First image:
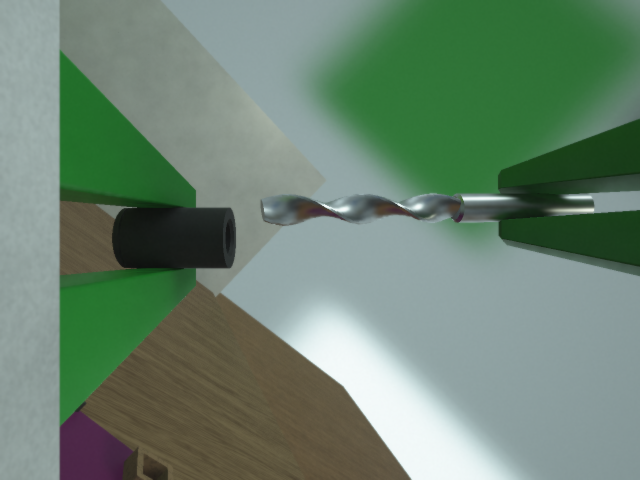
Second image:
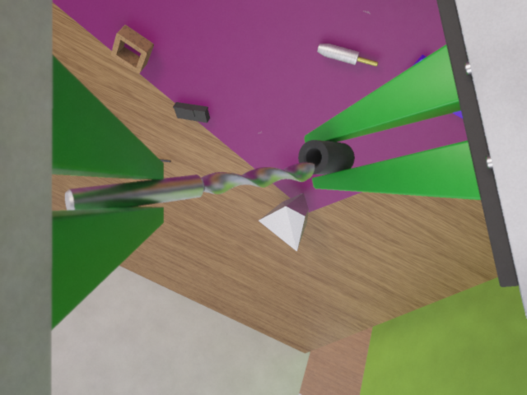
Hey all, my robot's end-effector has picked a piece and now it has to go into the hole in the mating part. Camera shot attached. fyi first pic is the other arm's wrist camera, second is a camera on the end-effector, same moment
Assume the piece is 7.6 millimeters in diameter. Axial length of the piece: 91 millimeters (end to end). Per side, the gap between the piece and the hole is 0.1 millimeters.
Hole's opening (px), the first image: (229,237)
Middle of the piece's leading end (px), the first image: (262,210)
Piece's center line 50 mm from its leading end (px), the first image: (454,208)
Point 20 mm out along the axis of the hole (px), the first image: (313,237)
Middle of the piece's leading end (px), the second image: (310,171)
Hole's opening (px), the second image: (312,157)
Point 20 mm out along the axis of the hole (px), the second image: (286,156)
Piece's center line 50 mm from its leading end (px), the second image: (199,185)
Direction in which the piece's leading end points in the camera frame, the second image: [0.80, -0.13, 0.58]
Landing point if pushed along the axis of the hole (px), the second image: (320,171)
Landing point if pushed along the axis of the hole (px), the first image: (227,210)
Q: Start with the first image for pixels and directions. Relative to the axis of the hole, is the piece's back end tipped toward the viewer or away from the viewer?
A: Away
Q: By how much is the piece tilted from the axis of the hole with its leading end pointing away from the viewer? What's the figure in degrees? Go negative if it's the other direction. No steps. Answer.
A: -17
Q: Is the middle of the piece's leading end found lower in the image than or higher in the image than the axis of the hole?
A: Higher
